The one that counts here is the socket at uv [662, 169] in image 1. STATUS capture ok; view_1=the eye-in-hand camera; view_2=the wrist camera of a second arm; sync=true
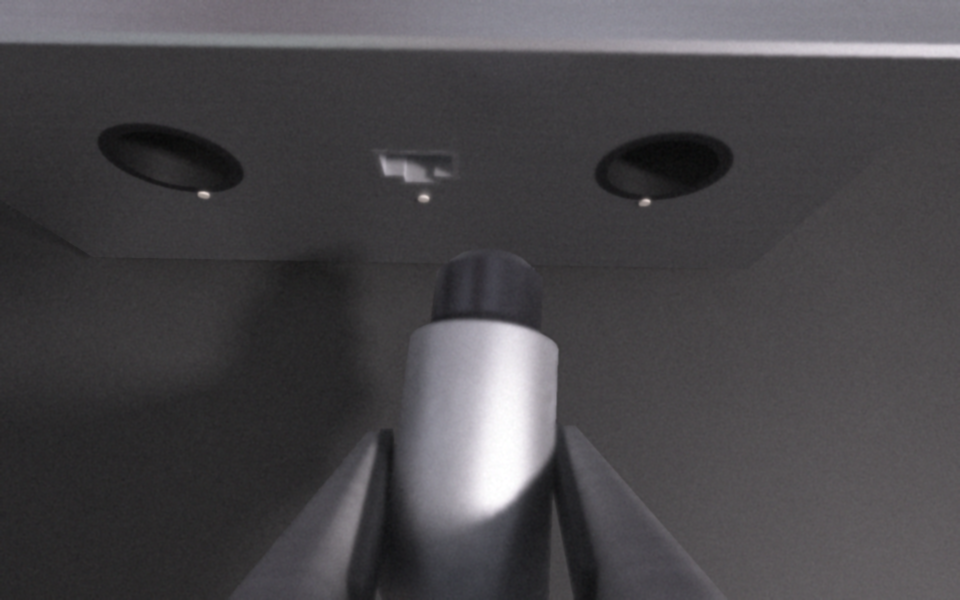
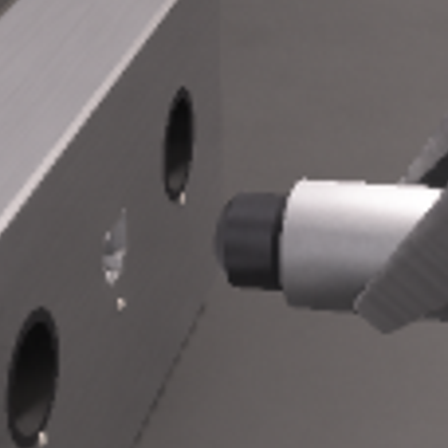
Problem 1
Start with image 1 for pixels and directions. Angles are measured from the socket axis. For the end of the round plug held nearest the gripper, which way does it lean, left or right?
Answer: left
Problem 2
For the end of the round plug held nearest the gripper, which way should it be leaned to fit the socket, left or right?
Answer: right
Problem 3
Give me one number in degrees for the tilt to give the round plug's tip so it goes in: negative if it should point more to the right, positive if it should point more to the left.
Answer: +3°
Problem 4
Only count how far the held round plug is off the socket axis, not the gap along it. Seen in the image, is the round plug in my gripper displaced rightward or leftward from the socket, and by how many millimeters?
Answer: Leftward, 29 mm
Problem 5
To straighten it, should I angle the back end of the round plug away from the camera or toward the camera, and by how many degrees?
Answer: Away from the camera, 5 degrees
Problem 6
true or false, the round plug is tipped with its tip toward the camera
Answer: false
